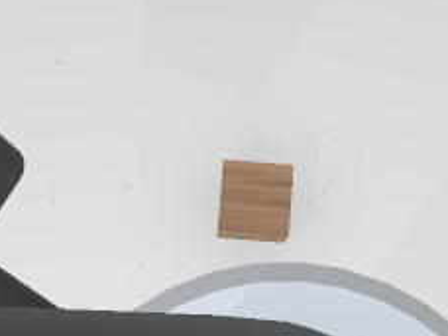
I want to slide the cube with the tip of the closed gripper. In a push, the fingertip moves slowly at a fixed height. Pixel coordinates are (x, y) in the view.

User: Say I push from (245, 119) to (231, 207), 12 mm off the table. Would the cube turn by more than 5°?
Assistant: Yes
